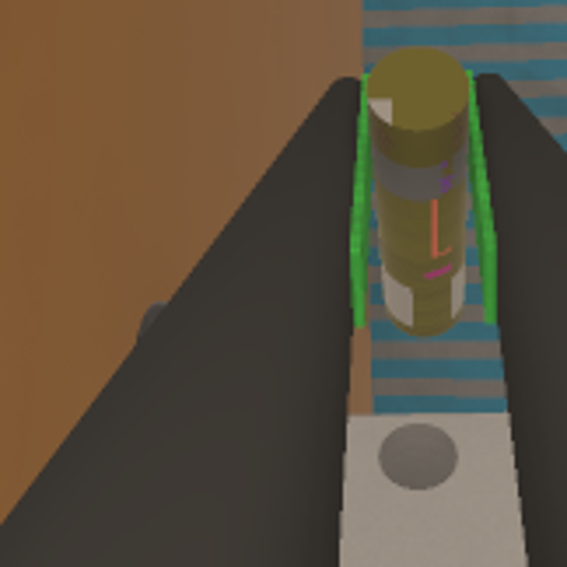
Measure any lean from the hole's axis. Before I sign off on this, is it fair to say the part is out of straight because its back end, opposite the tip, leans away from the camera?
No

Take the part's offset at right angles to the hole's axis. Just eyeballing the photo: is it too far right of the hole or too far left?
It's too far right.

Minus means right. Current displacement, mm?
-2 mm

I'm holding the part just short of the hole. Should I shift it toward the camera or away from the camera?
I should shift it toward the camera.
